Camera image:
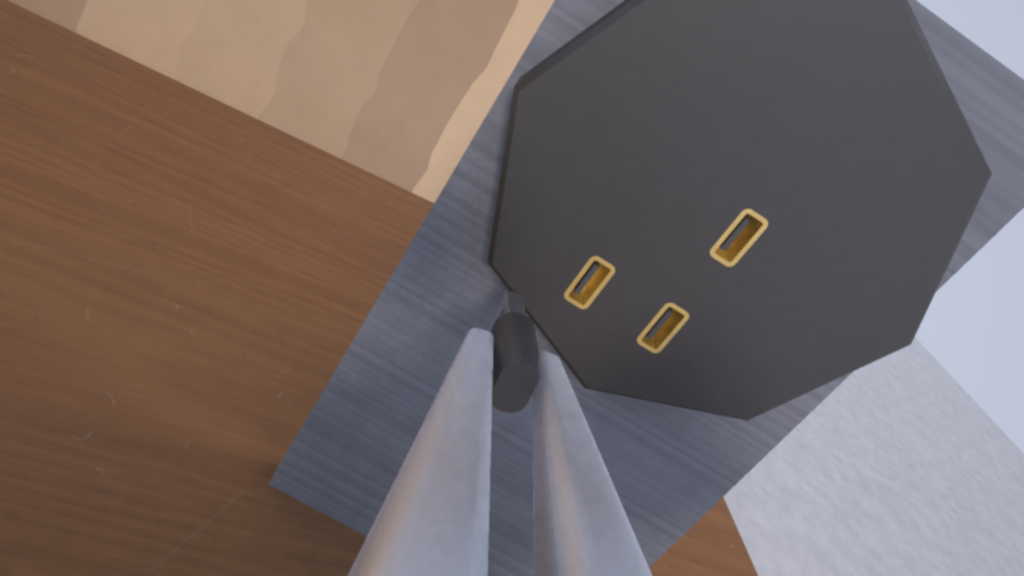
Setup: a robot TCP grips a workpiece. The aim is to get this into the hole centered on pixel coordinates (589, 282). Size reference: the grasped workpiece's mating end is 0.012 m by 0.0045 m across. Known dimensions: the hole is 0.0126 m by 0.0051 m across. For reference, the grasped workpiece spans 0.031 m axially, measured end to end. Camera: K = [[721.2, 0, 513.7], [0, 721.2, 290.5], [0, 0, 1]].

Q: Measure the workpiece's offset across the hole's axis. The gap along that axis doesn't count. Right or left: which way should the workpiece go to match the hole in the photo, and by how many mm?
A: Right, 19.6 mm
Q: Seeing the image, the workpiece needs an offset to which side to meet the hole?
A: The right
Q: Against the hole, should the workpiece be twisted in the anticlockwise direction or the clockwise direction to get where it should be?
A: clockwise
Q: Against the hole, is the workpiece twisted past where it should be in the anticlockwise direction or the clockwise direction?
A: anticlockwise
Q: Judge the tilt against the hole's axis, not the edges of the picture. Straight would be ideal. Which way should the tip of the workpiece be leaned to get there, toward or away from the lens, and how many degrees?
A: Away from the lens, 2°
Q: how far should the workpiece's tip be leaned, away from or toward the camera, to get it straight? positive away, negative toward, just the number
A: +2°
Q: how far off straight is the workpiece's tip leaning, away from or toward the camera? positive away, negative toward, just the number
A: -2°
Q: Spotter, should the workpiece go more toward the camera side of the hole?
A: Yes
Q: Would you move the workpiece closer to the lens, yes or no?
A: Yes
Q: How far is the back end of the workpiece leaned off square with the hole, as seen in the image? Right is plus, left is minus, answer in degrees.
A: 11°
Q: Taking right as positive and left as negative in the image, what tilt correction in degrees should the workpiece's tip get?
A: 11°
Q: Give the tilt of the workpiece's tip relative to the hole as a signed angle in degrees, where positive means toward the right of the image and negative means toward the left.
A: -11°
